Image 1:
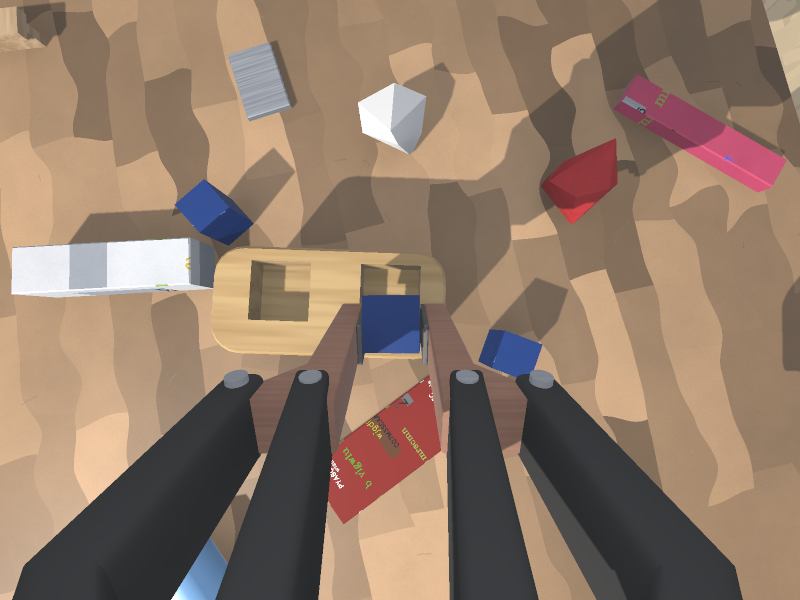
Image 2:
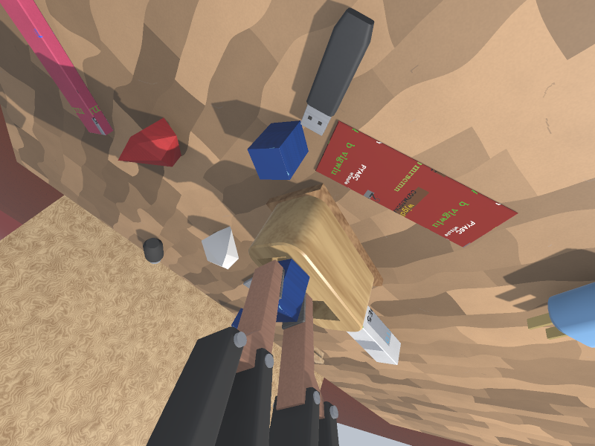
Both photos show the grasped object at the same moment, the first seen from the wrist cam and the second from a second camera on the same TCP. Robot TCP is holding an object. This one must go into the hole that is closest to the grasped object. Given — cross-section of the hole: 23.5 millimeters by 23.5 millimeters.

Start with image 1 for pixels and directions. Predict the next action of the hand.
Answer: Swing the object's back end 4 deg to the right and 5 deg toward the top of the picture, pivoting on its leading end. Move the object 2.8 mm to the left and 9.2 mm toward the top of the picture. Then slide it straight in.
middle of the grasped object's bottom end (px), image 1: (396, 318)
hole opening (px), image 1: (389, 294)
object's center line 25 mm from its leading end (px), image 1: (391, 323)
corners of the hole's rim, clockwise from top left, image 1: (361, 263), (420, 265), (418, 325), (358, 323)
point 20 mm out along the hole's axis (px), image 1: (388, 289)
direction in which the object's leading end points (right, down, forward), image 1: [0.07, -0.02, 1.00]
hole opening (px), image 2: (281, 270)
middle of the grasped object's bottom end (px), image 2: (288, 270)
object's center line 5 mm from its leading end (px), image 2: (286, 277)
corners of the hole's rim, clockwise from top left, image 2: (256, 259), (285, 256), (307, 282), (278, 282)
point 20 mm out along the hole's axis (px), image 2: (266, 299)
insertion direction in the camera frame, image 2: [0.37, -0.70, 0.61]
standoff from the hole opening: 2.4 mm
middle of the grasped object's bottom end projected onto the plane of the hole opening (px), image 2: (290, 266)
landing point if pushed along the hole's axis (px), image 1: (397, 318)
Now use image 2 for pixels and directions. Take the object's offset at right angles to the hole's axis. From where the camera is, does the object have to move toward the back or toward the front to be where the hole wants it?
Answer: back
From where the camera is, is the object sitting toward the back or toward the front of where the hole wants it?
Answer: front
